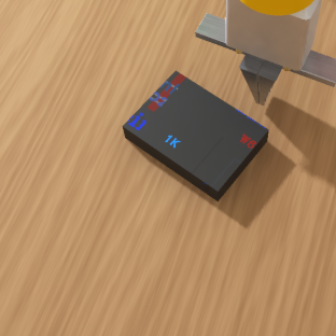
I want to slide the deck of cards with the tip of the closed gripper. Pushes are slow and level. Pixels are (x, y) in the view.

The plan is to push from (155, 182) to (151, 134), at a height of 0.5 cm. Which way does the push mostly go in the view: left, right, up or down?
up

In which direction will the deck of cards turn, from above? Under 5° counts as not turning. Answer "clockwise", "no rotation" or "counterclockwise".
clockwise
